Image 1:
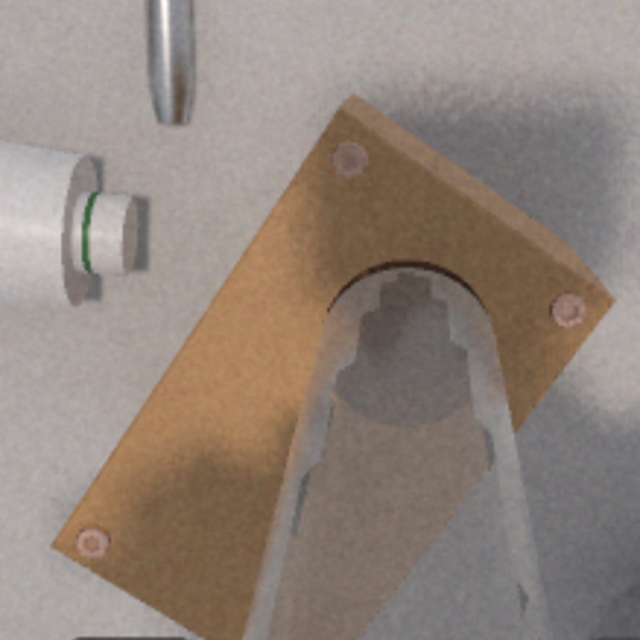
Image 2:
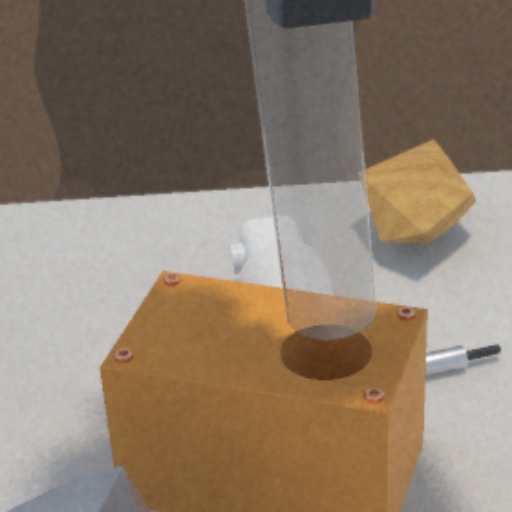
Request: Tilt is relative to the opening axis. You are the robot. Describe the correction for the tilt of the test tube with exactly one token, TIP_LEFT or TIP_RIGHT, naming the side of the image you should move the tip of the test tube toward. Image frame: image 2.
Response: TIP_LEFT

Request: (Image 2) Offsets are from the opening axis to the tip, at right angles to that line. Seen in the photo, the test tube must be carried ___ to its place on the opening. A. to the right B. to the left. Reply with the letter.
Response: B
